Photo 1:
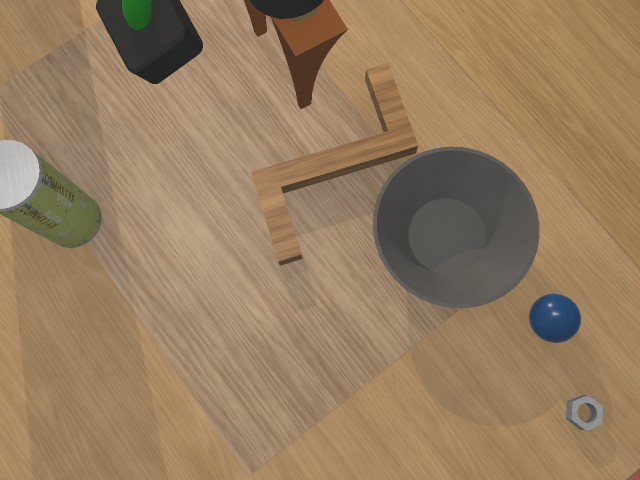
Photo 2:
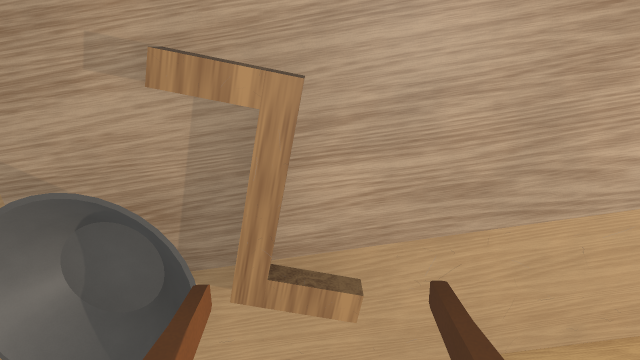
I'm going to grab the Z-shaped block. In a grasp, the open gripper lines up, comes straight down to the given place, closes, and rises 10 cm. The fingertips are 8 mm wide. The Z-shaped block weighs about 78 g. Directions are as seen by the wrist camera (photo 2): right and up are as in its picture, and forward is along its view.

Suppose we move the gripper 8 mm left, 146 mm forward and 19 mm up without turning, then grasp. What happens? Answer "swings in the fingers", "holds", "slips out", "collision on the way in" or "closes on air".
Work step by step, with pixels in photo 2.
Open fingertips: [258, 200] and [355, 199]
Their height above the table: 16 mm
Way in: a finger hits the Z-shaped block at [253, 208].
Answer: collision on the way in

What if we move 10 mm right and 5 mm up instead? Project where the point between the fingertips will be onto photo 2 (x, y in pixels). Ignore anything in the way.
[355, 275]

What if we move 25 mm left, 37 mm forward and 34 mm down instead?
[252, 357]

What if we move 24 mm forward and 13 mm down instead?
[319, 313]
